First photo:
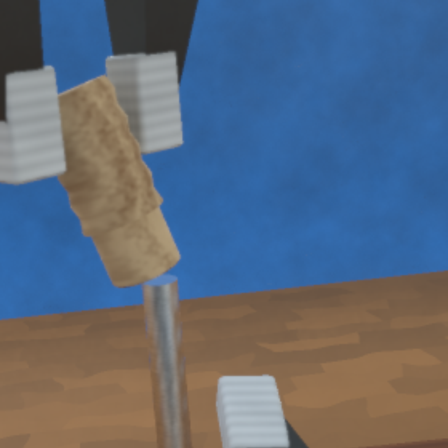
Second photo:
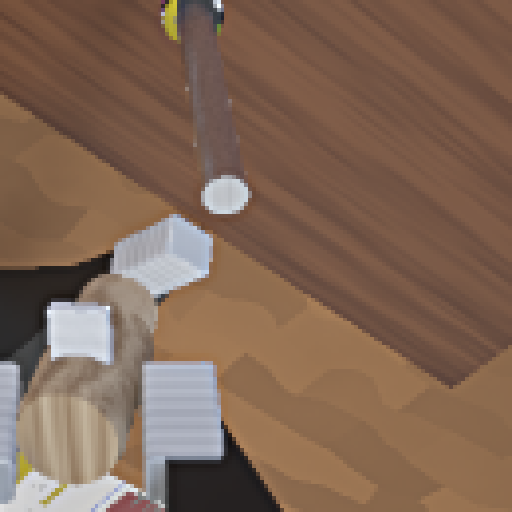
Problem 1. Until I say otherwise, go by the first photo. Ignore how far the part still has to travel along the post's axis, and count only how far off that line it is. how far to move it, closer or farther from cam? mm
farther, 22.1 mm
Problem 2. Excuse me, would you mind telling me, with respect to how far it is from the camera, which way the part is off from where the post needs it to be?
Too near the camera
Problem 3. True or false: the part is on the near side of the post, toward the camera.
True
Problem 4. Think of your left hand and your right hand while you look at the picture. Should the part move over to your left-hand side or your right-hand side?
It should move over to the right-hand side.
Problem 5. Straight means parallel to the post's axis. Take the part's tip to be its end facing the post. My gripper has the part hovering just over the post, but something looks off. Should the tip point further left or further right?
Further left.
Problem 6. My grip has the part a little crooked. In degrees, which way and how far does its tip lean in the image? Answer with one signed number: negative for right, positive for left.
-18°
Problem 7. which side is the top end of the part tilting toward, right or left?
left
